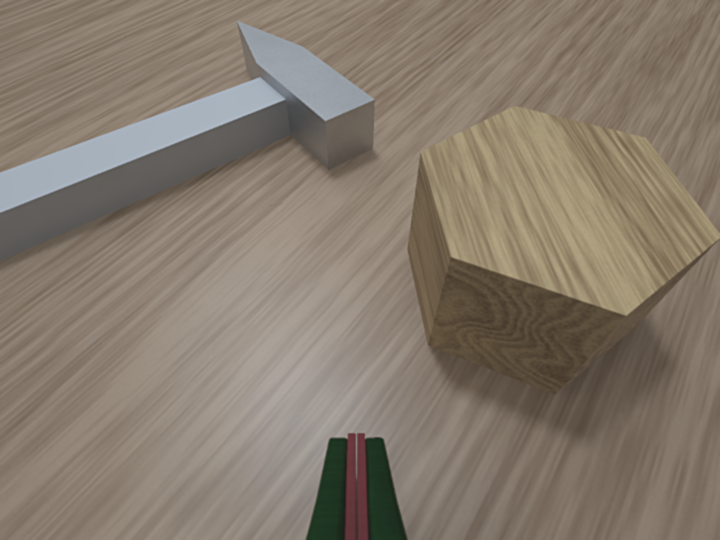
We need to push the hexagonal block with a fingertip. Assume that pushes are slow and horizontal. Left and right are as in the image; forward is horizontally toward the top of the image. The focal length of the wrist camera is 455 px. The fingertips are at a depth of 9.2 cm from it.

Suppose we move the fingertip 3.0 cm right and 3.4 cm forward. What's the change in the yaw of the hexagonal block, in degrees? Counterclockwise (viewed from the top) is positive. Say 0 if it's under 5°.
0
